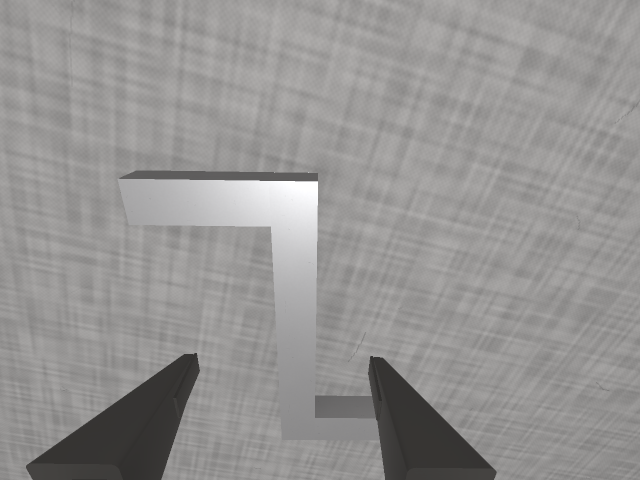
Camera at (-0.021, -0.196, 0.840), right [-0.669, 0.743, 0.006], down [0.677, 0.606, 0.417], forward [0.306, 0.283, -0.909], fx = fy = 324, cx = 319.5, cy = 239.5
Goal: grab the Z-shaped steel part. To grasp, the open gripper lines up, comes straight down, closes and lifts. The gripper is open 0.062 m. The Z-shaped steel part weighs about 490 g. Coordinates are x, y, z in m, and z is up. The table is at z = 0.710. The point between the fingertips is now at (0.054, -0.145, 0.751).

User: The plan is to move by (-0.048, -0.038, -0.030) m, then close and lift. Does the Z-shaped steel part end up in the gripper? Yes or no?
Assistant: No

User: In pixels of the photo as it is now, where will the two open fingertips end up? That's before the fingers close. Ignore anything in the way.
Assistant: (211, 176) and (378, 181)
